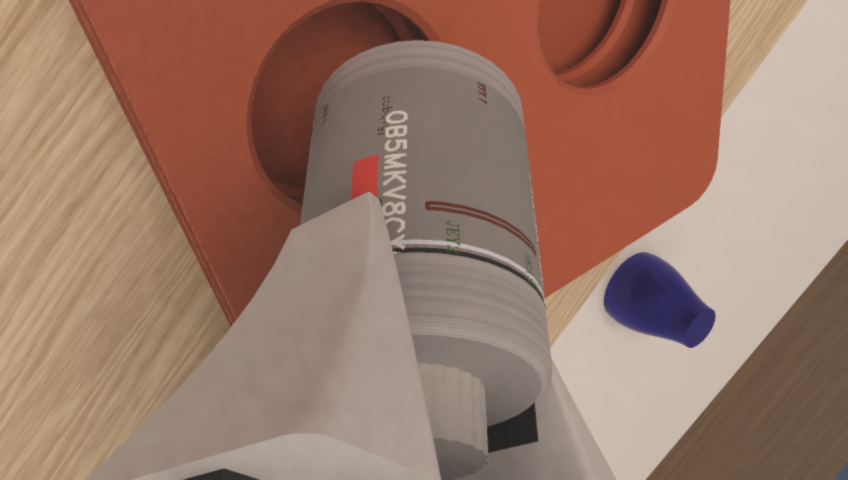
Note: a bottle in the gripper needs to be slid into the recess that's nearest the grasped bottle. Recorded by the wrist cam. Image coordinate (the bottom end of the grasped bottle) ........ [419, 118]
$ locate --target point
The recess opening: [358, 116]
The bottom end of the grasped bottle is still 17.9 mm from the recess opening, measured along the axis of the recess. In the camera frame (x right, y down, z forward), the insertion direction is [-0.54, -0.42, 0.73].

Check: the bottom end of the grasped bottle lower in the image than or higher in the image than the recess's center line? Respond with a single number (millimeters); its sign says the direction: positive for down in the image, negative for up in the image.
-6.8
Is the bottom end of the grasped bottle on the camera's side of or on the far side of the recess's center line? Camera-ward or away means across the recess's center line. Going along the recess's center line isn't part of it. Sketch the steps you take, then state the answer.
Leading end at [419, 118], recess at [358, 116]
Gap along the axis ≈ 17.9 mm
Pushed straight in, it lands at [380, 96]
Its miss has a component of 9.5 px away from the camera
Scale that way ≈ 3.43 px/mm
Offset = 9.5 / 3.43 = 2.8 mm
Final answer: far side
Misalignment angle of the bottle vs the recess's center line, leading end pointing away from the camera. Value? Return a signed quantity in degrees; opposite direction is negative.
+11
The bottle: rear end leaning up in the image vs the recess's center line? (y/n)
no
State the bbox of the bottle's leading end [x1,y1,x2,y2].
[325, 42, 512, 178]
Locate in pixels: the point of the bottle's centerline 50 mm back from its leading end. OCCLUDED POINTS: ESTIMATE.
[417, 309]
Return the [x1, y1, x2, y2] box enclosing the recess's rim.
[254, 3, 447, 214]
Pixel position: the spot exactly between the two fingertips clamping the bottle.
[424, 277]
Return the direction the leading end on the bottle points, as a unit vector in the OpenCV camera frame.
[0.00, -0.82, 0.58]
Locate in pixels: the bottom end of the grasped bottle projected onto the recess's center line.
[395, 139]
